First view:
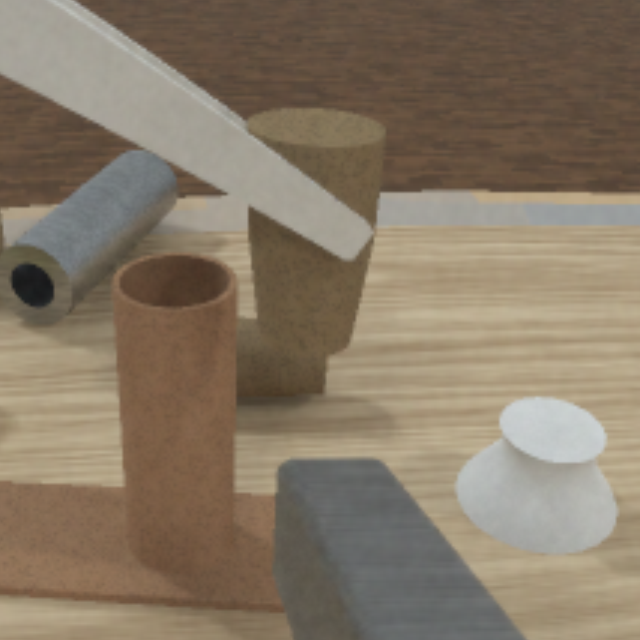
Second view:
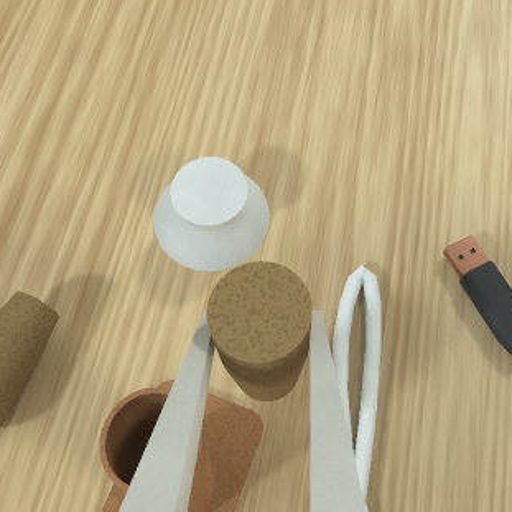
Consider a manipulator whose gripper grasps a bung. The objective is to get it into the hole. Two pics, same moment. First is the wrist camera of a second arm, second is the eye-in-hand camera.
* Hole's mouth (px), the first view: (174, 280)
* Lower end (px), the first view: (304, 335)
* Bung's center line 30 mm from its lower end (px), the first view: (314, 177)
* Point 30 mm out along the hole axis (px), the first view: (170, 138)
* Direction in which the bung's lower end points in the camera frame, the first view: [0.02, 0.81, 0.58]
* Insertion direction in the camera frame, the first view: [0.04, 0.78, 0.63]
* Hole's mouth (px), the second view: (151, 439)
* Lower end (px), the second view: (267, 368)
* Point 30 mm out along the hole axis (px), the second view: (136, 409)
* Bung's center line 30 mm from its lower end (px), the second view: (261, 325)
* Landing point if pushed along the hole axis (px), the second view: (267, 368)
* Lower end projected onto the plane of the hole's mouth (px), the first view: (304, 338)

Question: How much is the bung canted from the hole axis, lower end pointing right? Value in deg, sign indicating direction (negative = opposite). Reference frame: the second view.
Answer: +3

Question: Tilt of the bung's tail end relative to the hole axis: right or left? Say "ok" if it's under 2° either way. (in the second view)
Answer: Left

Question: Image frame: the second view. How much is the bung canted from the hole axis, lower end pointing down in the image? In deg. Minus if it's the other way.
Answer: +2

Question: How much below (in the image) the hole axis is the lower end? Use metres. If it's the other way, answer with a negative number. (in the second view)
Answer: -0.017

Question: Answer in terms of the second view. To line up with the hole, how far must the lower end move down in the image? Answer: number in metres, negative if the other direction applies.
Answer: +0.017

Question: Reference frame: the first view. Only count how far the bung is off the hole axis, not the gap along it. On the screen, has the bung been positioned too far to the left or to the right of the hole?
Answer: It has been positioned too far to the right.

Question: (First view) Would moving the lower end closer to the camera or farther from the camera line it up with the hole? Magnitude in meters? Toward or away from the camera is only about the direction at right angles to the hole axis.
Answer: Farther, 0.022 m
